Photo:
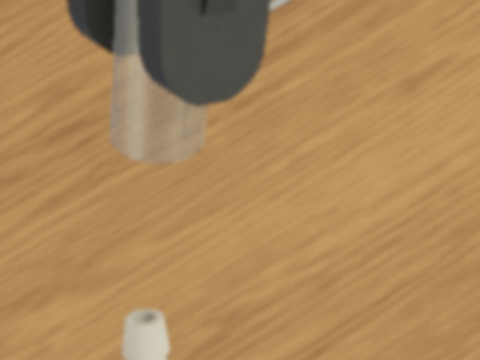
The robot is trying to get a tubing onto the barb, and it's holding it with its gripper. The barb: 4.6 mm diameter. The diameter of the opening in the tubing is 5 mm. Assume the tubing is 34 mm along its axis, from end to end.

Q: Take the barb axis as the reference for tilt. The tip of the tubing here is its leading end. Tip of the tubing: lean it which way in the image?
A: Right

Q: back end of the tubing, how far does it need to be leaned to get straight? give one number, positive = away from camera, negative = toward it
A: +14°

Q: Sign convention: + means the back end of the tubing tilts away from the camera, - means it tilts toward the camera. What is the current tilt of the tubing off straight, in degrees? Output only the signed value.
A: -14

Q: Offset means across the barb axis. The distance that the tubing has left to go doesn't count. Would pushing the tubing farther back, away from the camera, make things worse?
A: Yes

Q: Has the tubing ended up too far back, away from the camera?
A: Yes

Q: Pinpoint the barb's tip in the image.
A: (144, 317)

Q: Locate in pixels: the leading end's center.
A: (157, 140)

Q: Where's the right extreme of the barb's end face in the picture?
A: (163, 316)

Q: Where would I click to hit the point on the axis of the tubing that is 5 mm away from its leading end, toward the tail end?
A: (160, 94)

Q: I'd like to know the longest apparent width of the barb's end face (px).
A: 37

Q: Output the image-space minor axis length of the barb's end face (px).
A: 17

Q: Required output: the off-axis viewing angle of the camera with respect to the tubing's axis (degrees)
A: 59

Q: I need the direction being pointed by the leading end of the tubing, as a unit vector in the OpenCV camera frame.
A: [-0.14, 0.90, 0.42]

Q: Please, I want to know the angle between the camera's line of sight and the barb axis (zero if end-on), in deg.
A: 63

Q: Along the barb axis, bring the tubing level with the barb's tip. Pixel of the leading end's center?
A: (162, 311)
